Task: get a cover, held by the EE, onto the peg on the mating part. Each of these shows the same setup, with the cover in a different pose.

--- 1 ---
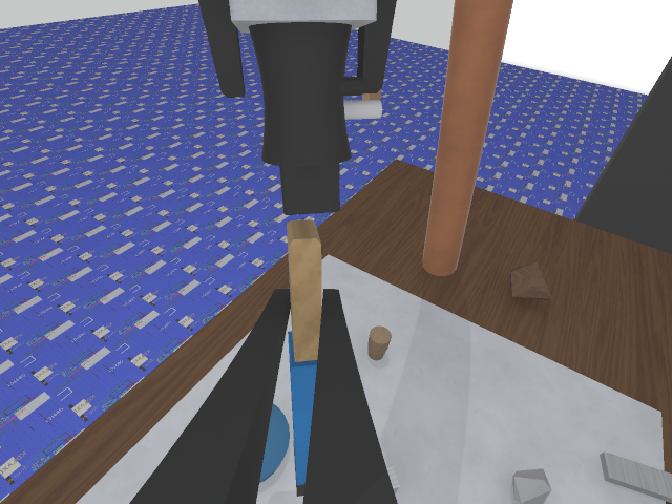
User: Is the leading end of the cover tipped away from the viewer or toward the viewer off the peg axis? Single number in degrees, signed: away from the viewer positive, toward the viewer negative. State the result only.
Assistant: 0
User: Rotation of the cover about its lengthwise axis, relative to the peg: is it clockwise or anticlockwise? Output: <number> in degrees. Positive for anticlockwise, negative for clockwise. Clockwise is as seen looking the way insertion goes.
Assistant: 0
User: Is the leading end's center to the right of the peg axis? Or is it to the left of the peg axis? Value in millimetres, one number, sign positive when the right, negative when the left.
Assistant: 2.0
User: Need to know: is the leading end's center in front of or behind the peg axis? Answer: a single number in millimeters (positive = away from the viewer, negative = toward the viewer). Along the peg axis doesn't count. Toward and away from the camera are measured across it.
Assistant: 0.8
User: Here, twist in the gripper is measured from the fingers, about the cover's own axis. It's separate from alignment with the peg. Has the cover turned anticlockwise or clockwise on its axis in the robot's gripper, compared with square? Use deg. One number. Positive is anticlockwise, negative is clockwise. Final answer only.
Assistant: 0
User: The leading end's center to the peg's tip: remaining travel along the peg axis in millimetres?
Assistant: 9.0 mm

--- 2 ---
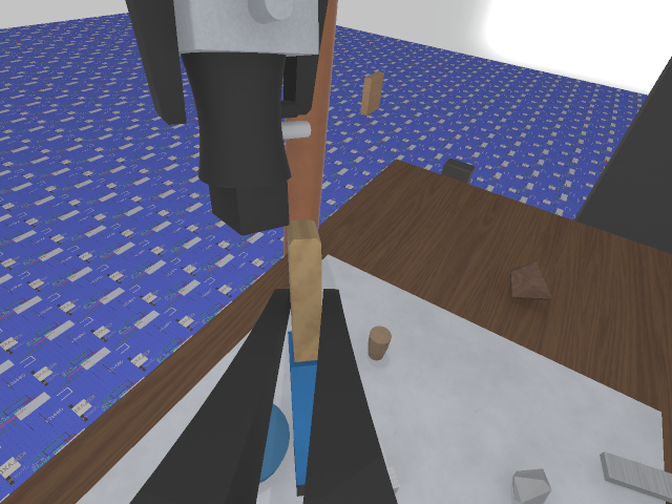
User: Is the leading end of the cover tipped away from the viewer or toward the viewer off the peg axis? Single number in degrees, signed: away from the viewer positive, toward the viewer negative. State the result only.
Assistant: -1
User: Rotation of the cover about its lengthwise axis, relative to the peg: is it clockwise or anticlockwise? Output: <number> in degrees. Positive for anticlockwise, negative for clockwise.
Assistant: 26
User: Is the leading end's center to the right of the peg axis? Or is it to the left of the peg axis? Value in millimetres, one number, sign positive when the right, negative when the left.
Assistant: -16.1
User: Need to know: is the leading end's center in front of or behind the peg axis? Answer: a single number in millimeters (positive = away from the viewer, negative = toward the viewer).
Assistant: 3.8
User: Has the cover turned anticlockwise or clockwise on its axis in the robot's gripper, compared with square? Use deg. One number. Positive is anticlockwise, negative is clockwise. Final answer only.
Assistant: 1
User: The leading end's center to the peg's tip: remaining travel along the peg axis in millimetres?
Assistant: 2.7 mm

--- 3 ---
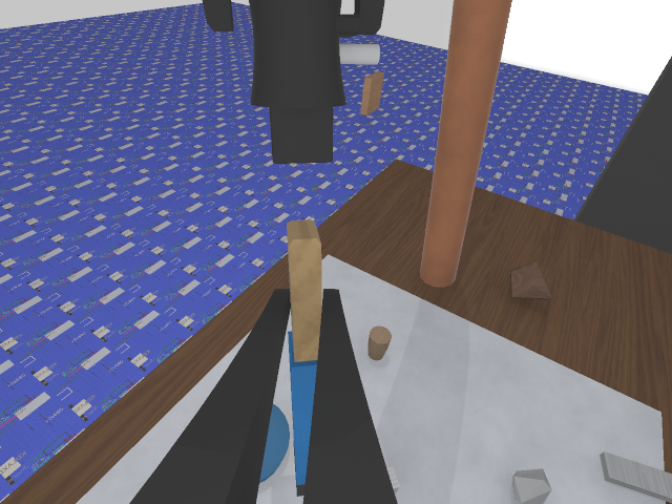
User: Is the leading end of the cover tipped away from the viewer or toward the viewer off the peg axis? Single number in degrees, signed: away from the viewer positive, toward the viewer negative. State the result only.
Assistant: 0
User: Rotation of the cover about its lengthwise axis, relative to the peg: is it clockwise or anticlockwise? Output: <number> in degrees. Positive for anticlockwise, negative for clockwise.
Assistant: 0
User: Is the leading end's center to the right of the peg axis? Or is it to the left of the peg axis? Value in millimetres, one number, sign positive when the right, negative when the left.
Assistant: -0.1
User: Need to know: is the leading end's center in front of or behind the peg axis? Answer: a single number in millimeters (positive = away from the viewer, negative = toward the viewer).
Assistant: 0.2
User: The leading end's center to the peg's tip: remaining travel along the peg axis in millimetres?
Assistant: 23.1 mm

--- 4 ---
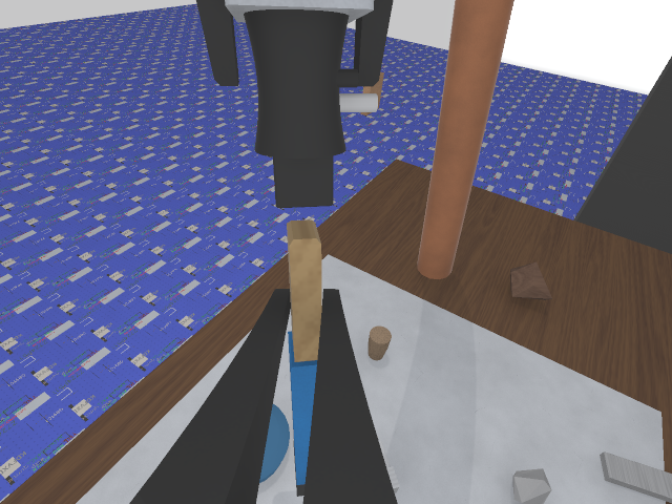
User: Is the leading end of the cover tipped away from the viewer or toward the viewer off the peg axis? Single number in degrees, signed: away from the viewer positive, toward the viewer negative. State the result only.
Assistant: 0
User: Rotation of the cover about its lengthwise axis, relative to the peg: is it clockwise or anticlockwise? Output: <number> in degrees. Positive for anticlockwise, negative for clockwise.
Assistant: 0
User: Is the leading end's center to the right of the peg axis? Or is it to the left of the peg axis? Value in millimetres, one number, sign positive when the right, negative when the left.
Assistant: 0.0
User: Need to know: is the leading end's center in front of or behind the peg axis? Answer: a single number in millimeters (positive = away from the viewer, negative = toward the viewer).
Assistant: 0.0
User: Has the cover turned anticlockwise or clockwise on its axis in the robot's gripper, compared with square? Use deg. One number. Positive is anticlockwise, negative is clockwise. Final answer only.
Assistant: 0
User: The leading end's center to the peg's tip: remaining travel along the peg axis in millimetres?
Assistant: 11.3 mm

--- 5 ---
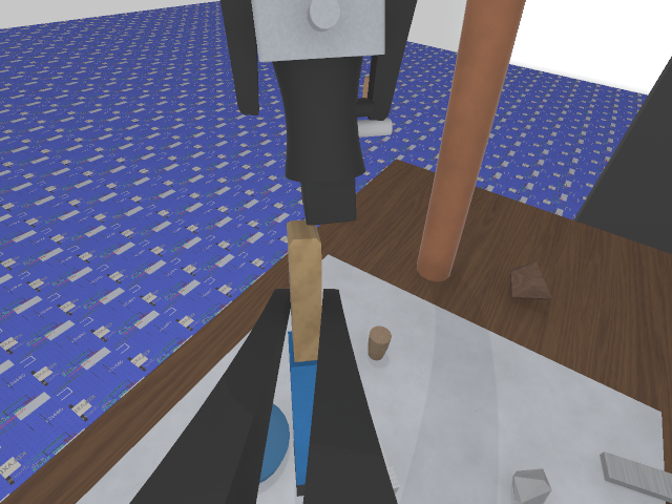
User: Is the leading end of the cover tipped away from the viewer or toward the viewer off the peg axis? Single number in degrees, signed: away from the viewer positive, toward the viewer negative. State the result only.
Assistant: 0
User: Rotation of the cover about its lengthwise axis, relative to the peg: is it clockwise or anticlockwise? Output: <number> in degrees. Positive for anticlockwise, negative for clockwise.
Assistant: -1
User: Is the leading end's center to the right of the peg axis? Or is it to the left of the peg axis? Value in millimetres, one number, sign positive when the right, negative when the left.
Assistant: 8.0
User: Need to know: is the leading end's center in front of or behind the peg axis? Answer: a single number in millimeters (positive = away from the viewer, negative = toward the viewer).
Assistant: 10.9
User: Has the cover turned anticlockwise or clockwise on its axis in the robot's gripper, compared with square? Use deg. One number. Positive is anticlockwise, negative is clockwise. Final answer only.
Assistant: 0
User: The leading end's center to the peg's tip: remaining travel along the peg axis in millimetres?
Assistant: 2.2 mm
